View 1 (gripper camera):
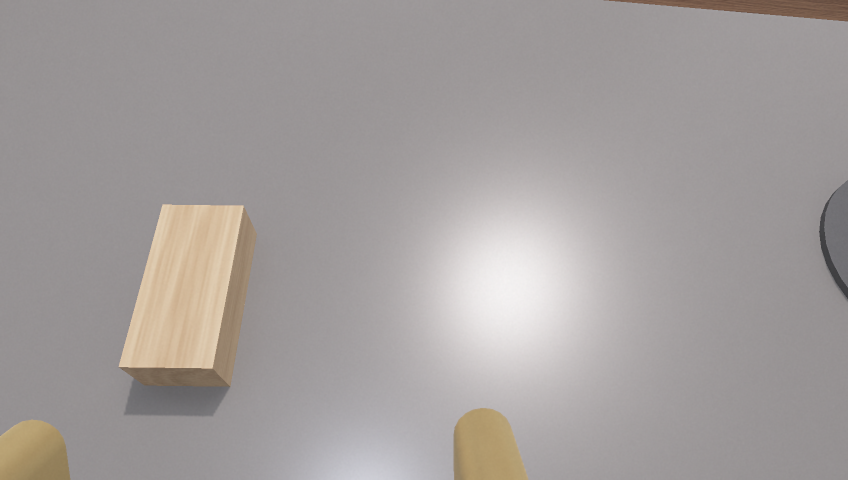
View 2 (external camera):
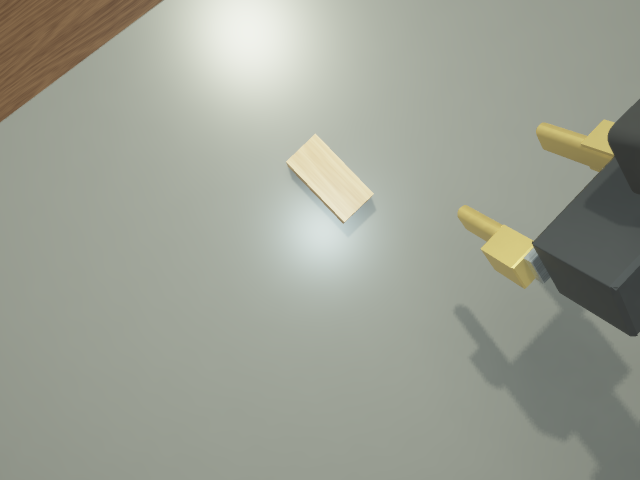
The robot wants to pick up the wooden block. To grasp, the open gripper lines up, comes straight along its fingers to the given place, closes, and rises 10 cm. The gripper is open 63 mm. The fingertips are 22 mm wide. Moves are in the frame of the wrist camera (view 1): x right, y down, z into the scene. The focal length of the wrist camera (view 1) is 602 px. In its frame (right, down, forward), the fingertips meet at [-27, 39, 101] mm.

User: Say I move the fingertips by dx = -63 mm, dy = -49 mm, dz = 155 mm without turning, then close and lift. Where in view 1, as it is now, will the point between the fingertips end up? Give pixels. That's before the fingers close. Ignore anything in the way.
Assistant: [212, 215]

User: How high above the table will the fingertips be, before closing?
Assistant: 23 mm

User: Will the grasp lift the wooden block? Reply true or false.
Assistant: true
